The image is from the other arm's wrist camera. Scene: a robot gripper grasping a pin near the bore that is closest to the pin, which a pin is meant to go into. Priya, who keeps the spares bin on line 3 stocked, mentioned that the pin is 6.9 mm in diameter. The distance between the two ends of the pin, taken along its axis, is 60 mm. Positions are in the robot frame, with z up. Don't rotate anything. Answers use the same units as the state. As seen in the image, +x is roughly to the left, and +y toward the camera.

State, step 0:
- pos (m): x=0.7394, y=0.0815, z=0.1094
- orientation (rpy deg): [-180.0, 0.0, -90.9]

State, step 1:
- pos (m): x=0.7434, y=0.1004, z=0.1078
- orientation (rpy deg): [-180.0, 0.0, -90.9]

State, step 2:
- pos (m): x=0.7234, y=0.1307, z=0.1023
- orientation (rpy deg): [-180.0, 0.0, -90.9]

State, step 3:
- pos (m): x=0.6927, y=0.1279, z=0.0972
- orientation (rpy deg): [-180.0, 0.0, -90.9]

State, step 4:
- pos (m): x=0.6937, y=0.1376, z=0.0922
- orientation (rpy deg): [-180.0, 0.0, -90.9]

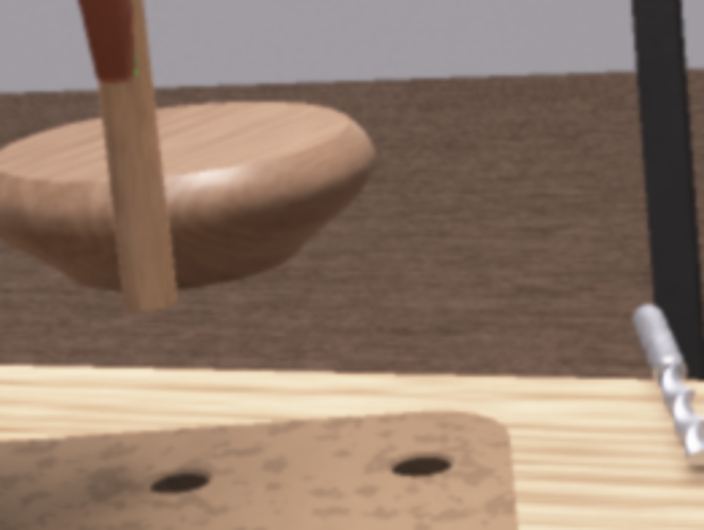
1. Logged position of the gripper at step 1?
x=0.7434, y=0.1004, z=0.1078
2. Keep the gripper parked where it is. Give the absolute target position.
x=0.6937, y=0.1376, z=0.0922
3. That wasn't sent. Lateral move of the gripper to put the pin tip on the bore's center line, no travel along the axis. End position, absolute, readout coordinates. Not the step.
x=0.6921, y=0.1447, z=0.0922
